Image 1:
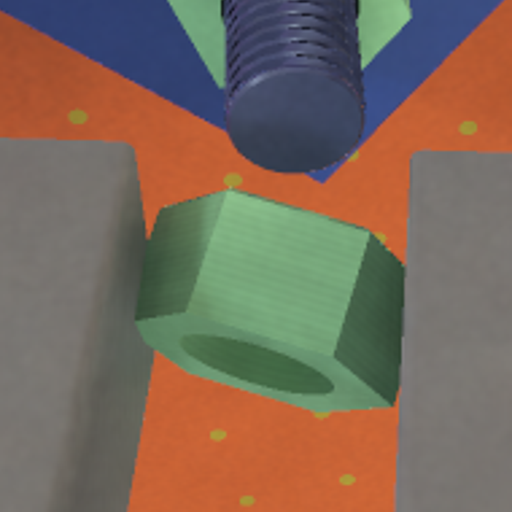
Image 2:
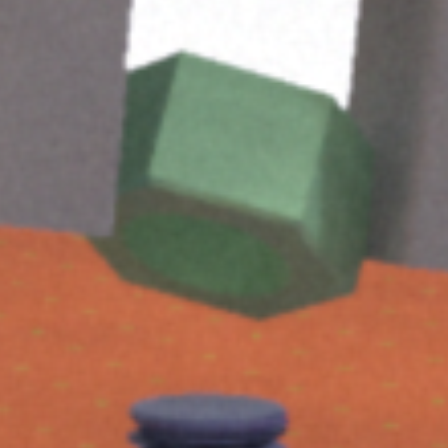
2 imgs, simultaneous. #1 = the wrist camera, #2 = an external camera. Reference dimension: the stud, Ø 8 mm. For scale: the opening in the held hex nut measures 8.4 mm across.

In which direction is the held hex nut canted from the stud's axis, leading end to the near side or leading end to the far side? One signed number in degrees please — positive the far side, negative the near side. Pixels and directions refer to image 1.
-28
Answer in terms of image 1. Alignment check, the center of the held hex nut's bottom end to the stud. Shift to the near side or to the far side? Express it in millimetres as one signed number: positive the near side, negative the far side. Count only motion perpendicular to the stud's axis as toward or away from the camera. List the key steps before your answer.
Image 1: leading end at (294, 243), stud at (295, 124)
Image 2: leading end at (206, 255), stud at (208, 406)
Let g be the gap along the axis, d the offset away from image 1's camera, and s the offset to the right in image 1
s ≈ -0.3 mm
In image 1 it looks 6.3 mm out along the axis: 0.64 g + 0.77 d = 6.3
In image 2 it looks 7.1 mm out along the axis: 0.98 g + 0.17 d - 0.04 s = 7.1
Solving: g = 6.8 mm, d = 2.5 mm
So: +2.5
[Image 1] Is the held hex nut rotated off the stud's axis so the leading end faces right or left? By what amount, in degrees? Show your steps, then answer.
Leading end at (294, 243)
10 mm back along its center line: (236, 425)
If it were straight, that would be at (300, 386)
The difference has a component of 67.3 px left
At about 20.24 px/mm, that's 67.3 / 20.24 = 3.3 mm
Its tail end leans asin(3.3 / 10) = 19° that way, so its leading end points right
So: 19 deg right
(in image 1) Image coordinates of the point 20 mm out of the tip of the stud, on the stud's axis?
(308, 400)
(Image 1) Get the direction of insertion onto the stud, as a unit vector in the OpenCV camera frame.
[-0.08, -0.59, 0.80]
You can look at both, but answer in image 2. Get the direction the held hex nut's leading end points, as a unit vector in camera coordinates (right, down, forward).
[-0.25, 0.95, -0.17]
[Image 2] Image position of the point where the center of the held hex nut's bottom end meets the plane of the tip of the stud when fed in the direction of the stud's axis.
(204, 397)
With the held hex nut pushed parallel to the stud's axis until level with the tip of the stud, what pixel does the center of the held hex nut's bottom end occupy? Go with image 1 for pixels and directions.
(291, 160)
